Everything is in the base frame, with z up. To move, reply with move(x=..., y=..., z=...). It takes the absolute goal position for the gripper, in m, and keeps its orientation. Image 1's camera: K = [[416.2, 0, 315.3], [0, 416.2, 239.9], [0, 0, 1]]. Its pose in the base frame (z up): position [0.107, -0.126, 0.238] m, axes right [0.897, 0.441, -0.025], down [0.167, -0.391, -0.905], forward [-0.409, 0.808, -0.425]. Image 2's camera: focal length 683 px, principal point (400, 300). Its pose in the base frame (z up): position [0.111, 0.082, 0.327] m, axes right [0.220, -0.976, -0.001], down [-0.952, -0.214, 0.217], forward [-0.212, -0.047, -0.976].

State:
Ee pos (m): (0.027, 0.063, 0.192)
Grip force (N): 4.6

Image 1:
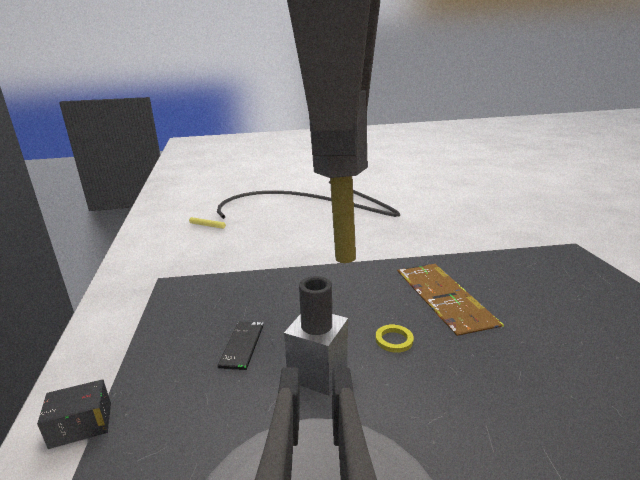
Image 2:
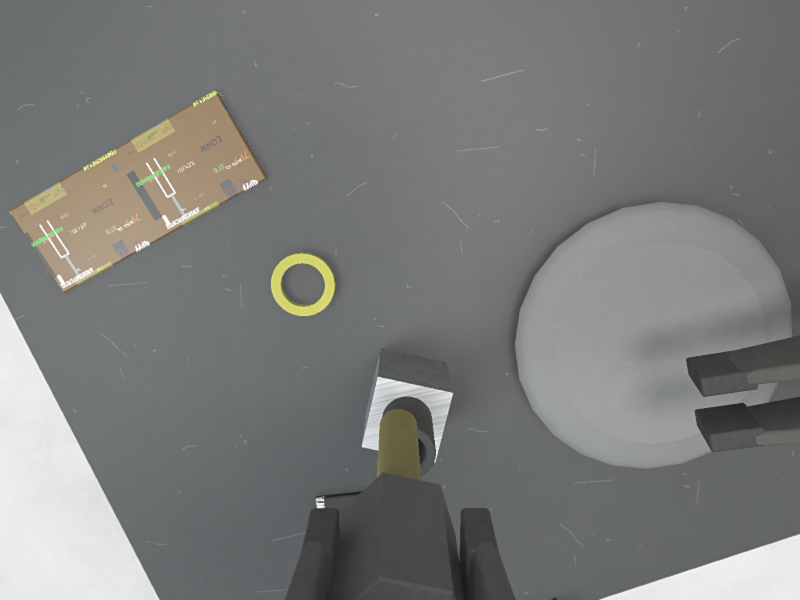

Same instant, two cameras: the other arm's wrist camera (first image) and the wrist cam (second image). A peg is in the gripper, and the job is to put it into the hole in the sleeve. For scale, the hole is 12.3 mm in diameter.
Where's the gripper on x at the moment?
0.027
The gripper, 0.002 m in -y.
move(x=0.027, y=0.061, z=0.192)
